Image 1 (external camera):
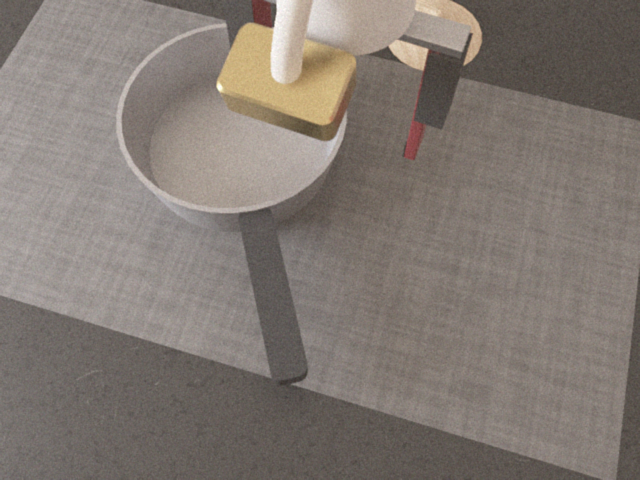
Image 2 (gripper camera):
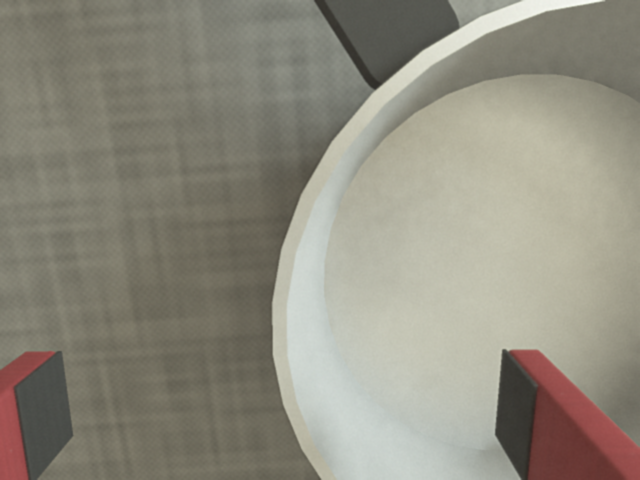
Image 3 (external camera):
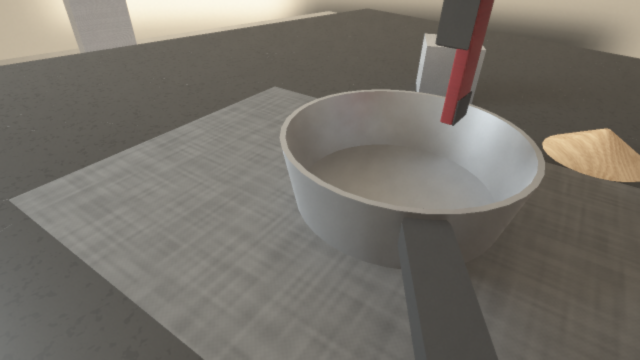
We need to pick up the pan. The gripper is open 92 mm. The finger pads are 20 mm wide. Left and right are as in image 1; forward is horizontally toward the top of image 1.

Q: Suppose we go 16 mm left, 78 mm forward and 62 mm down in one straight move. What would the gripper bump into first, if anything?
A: The pan
